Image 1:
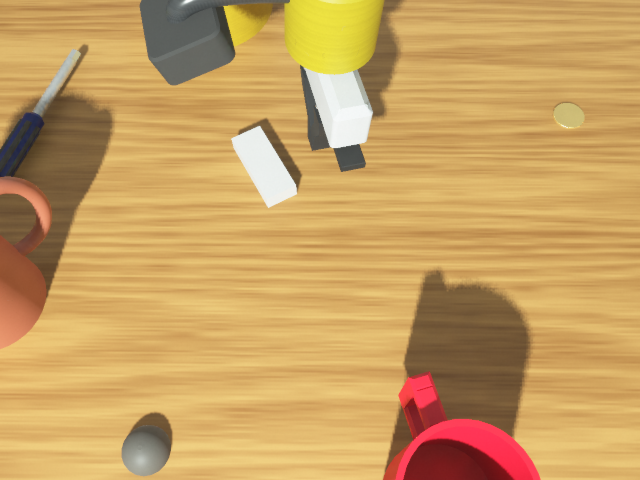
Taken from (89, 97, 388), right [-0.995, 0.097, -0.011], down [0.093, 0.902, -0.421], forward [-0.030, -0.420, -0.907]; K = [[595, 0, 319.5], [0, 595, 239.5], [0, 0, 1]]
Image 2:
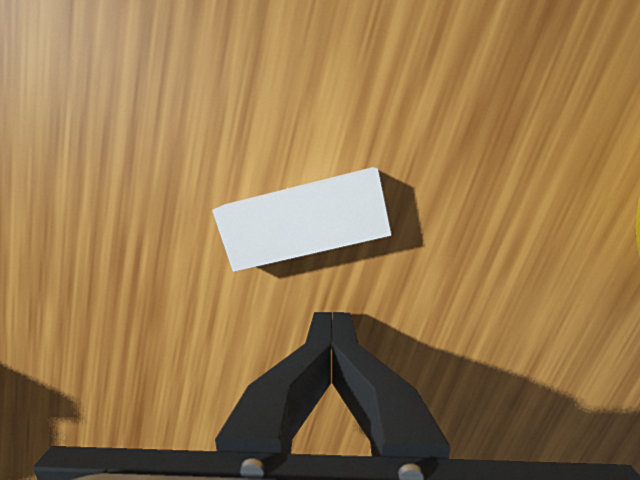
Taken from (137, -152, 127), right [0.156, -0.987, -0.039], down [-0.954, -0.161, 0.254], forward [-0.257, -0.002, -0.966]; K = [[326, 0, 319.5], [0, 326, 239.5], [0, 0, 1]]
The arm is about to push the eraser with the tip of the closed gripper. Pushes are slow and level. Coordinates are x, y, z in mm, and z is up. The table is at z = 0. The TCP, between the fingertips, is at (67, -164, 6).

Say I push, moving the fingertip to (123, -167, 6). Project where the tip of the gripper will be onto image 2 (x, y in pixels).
(365, 199)

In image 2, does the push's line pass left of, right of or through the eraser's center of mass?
Right of it

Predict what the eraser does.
It slides, and turns counterclockwise by about 35° (seen from above).

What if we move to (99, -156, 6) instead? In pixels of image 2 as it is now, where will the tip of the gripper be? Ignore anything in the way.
(326, 256)

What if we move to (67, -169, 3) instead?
(343, 329)
